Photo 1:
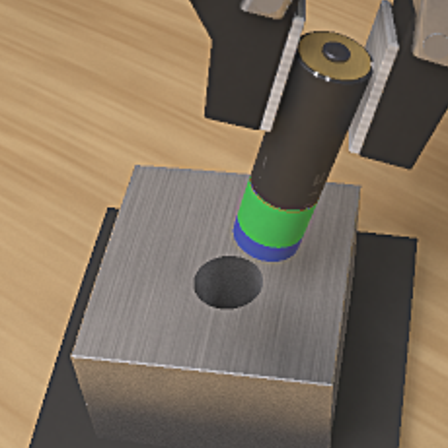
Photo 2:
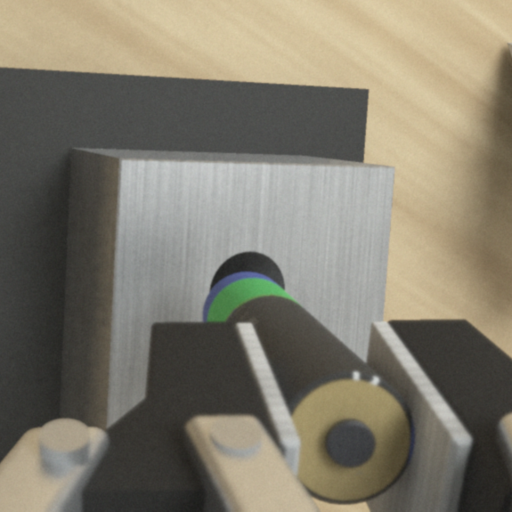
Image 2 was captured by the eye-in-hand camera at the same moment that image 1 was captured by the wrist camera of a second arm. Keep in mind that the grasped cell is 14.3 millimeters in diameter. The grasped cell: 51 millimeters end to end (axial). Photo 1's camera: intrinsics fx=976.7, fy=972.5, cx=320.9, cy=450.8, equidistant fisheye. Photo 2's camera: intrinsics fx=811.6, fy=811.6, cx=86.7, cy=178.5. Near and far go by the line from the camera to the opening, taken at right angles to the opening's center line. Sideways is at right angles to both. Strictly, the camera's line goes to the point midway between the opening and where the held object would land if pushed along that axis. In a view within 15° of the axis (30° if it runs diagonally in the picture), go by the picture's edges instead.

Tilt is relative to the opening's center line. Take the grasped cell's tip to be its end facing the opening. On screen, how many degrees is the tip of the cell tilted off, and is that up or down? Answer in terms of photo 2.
7°, up
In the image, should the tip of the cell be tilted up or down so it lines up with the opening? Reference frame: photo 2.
down
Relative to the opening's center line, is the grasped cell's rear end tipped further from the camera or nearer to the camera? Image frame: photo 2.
Nearer
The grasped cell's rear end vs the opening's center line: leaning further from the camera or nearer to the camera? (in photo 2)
Nearer
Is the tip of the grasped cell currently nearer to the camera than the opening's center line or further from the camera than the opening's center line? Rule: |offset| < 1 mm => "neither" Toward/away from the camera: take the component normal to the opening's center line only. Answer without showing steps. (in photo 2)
Nearer
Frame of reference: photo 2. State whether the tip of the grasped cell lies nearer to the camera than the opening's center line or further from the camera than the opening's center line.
Nearer
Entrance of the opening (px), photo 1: (228, 281)
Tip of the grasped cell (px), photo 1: (266, 236)
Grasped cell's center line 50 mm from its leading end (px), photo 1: (335, 55)
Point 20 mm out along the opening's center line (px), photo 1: (223, 221)
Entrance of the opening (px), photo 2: (247, 292)
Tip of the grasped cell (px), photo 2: (245, 314)
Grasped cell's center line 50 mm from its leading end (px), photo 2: (348, 440)
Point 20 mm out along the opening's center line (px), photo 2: (303, 319)
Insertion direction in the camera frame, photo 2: [-0.27, -0.09, 0.96]
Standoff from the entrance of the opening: 17.0 mm
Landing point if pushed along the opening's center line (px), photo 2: (203, 291)
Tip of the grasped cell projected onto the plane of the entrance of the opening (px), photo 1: (267, 287)
